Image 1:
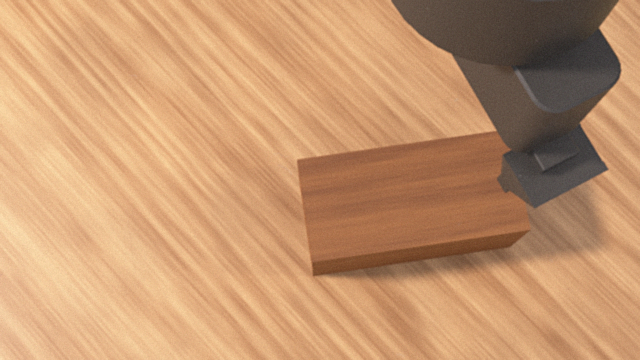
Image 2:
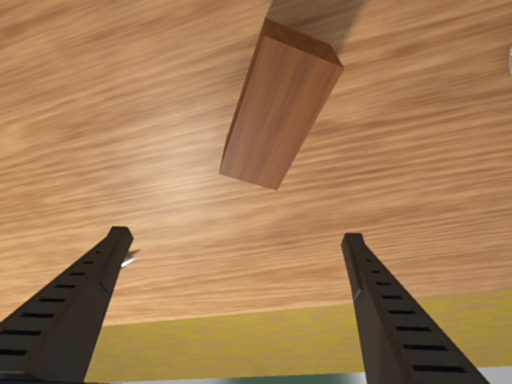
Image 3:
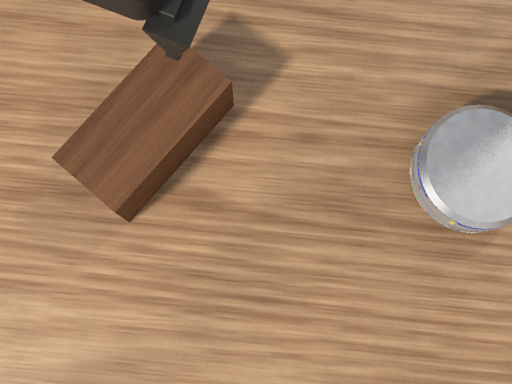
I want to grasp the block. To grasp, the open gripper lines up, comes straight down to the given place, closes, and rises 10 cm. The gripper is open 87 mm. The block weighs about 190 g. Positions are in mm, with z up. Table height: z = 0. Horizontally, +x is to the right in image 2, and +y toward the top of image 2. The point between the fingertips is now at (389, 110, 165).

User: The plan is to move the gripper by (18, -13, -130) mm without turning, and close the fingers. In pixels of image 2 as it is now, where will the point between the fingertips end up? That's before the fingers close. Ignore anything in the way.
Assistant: (274, 115)

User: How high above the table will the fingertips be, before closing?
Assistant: 34 mm

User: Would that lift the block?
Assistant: Yes.
